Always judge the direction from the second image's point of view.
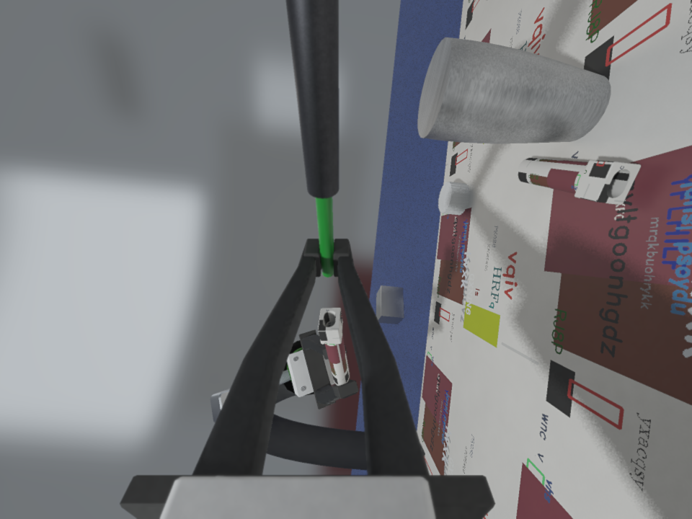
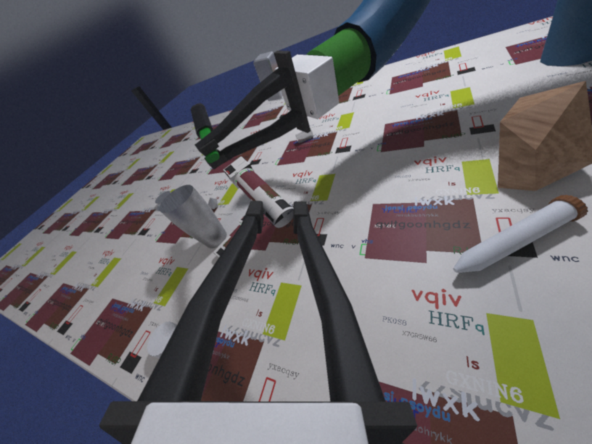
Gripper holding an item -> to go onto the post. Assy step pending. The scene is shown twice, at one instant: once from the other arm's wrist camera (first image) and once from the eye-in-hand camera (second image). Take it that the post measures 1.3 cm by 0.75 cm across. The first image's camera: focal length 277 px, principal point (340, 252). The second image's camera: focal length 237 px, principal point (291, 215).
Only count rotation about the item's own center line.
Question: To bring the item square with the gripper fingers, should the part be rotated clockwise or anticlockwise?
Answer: Clockwise
